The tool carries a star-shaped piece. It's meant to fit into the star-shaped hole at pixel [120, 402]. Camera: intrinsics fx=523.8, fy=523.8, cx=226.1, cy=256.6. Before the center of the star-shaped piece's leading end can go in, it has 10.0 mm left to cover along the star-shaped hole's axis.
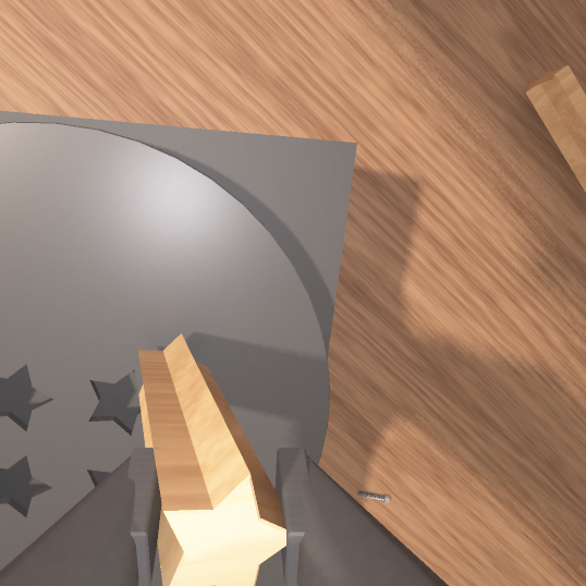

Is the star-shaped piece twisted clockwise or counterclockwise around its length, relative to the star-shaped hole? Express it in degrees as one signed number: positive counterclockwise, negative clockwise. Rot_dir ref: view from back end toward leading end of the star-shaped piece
4

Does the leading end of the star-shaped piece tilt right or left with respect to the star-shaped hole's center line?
Left

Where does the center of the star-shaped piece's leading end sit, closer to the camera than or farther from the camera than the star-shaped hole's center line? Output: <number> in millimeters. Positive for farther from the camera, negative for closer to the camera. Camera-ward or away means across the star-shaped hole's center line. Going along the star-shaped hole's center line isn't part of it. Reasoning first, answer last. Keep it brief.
Leading end at [169, 369], star-shaped hole at [120, 402]
Gap along the axis ≈ 10.0 mm
Pushed straight in, it lands at [170, 359]
Its miss has a component of 50.4 px closer to the camera
Scale that way ≈ 2.16 px/mm
Offset = 50.4 / 2.16 = 23.3 mm
Answer: -23.3

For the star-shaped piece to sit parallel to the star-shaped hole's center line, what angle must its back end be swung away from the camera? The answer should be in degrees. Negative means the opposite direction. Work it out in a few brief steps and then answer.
Leading end at [169, 369]
50 mm back along its center line: [186, 420]
If it were straight, that would be at [163, 438]
The difference has a component of 19.7 px closer to the camera
At about 2.89 px/mm, that's 19.7 / 2.89 = 6.8 mm
Its back end leans asin(6.8 / 50) = 8° that way, so its leading end points farther from the camera
Answer: 8

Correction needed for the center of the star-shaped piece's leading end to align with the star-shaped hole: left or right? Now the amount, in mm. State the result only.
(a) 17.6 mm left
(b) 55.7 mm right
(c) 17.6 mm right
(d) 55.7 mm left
a
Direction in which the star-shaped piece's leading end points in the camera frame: [-0.21, -0.11, 0.97]
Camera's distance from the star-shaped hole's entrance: 23.8 cm
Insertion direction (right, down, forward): [-0.07, -0.23, 0.97]
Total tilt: 10°
